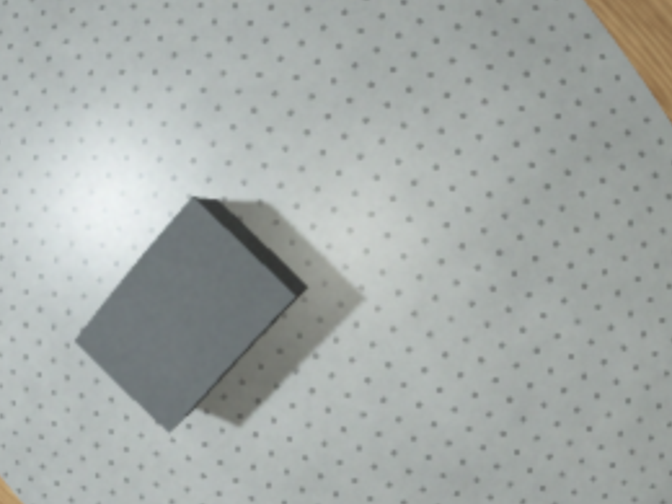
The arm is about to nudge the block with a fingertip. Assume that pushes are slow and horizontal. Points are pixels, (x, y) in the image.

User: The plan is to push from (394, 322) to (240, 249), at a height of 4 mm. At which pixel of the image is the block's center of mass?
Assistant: (192, 312)

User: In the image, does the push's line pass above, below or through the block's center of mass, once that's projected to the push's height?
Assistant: Above it

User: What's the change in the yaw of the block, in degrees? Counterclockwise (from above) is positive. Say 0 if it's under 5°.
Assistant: 61
